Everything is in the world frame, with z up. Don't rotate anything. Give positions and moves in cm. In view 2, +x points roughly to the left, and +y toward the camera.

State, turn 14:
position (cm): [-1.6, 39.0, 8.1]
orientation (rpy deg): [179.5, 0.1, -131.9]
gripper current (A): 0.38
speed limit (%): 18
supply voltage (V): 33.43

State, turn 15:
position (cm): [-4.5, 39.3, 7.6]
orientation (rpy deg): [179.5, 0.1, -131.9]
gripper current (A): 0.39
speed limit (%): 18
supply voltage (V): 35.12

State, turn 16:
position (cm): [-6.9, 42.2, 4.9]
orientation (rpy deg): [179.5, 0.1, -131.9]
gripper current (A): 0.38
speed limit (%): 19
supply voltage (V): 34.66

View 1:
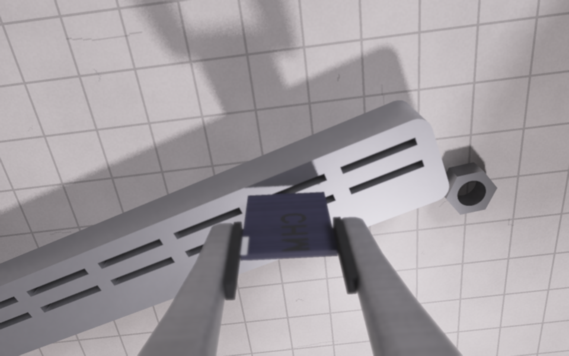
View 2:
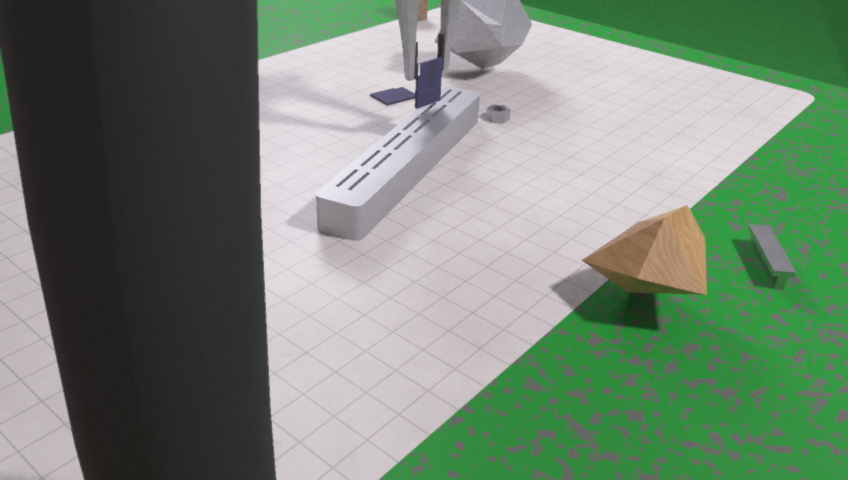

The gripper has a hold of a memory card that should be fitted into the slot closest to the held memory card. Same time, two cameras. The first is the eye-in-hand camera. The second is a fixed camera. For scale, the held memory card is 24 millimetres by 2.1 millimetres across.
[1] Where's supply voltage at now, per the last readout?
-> 34.66 V
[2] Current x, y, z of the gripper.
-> [-6.9, 42.2, 4.9]
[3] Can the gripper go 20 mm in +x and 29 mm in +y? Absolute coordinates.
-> [-4.9, 45.1, 4.9]
